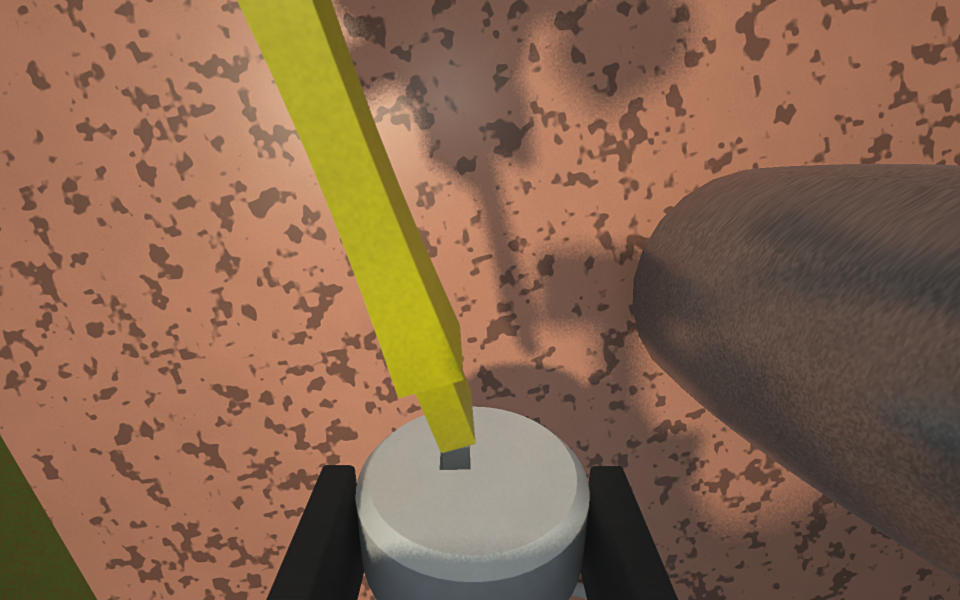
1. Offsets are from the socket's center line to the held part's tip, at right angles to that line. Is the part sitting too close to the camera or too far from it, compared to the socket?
Too close
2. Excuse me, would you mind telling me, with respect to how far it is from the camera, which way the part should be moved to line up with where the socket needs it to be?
Farther from the camera
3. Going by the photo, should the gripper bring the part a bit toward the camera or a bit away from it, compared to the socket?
A bit away from the camera, 14.3 mm.
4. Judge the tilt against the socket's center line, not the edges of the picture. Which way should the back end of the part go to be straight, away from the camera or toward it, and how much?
Away from the camera, 4 degrees.
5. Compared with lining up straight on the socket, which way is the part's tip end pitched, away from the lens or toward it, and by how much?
Away from the lens, 4°
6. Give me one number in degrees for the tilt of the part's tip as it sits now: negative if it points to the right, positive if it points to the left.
-17°
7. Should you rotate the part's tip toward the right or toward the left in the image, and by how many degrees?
Toward the left, 17°
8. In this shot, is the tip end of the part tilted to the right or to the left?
It's tilted to the right.
